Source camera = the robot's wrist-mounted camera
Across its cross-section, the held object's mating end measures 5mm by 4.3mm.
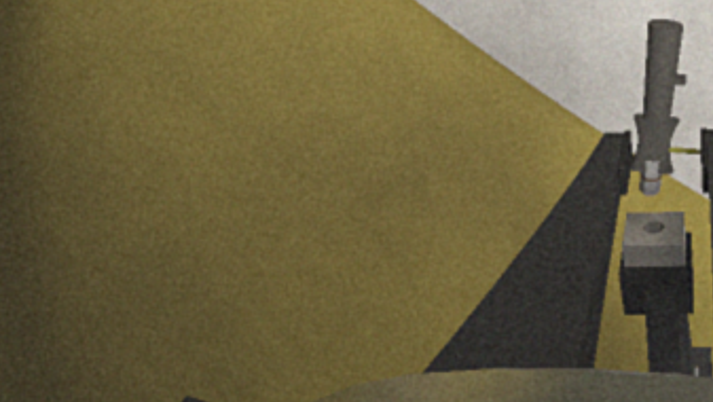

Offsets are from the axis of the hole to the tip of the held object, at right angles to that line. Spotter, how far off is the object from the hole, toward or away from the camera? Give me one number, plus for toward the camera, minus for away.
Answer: +3.3 mm
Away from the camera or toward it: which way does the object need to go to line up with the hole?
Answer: away
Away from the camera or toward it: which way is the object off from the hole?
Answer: toward
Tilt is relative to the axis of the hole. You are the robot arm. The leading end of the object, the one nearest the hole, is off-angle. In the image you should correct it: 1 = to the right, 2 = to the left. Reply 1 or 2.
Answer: 1
